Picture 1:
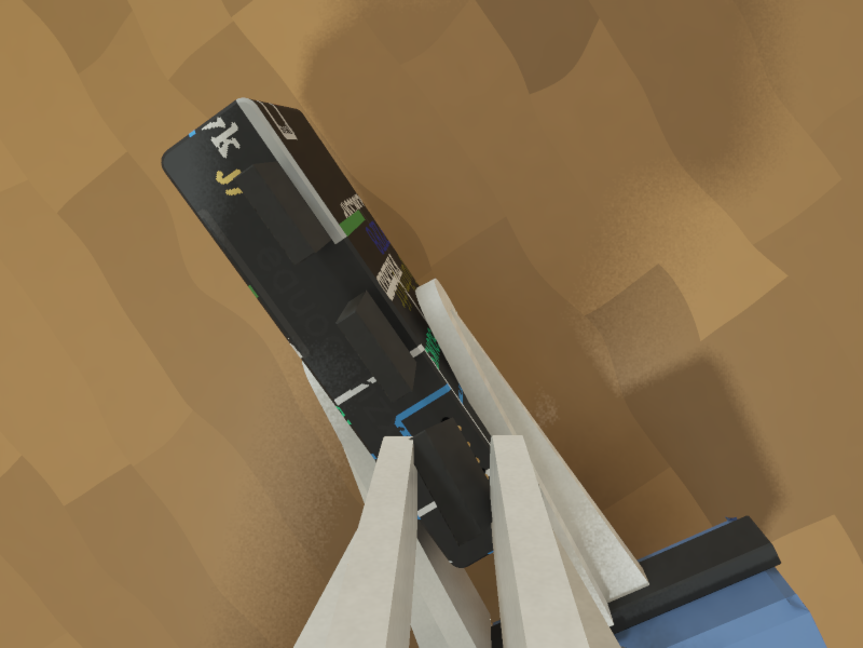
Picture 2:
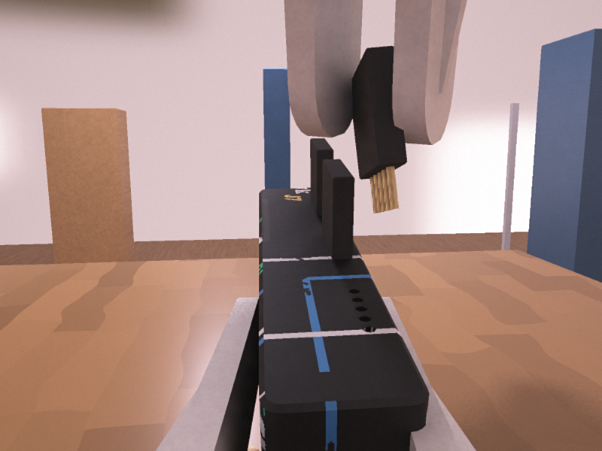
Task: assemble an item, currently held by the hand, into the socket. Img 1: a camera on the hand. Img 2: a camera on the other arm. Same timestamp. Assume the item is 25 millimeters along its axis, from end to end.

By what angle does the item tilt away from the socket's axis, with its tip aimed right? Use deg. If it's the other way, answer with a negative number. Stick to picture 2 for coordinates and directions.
9
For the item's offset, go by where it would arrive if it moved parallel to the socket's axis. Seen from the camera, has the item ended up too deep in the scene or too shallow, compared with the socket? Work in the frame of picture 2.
Too deep
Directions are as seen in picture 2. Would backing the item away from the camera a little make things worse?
Yes
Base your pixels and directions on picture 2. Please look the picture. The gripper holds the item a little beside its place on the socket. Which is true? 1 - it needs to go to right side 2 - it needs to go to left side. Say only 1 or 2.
2
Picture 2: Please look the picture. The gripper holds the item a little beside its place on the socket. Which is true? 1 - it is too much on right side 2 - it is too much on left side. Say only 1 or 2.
1
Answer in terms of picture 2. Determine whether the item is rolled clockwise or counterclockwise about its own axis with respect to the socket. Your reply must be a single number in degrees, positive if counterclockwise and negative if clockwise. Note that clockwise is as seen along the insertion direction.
-1
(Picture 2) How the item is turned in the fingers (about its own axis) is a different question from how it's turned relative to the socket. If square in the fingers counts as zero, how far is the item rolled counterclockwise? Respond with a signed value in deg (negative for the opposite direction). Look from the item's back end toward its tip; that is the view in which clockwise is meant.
30
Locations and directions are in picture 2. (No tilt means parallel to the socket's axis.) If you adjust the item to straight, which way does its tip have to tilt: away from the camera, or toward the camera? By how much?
Away from the camera, 19 degrees
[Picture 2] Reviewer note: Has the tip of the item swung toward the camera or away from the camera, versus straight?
The tip has swung 19° toward the camera.
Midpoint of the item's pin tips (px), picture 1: (475, 461)
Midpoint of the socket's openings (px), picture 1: (463, 447)
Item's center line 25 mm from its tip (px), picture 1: (441, 487)
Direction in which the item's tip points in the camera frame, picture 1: [0.28, 0.01, 0.96]
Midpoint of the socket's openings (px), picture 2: (361, 308)
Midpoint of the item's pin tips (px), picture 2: (385, 211)
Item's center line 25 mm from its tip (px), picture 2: (369, 67)
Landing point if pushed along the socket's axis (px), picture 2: (381, 299)
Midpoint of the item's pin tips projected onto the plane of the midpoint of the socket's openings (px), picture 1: (473, 427)
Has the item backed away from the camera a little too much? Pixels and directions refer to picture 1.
No
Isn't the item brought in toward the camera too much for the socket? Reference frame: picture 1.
Yes
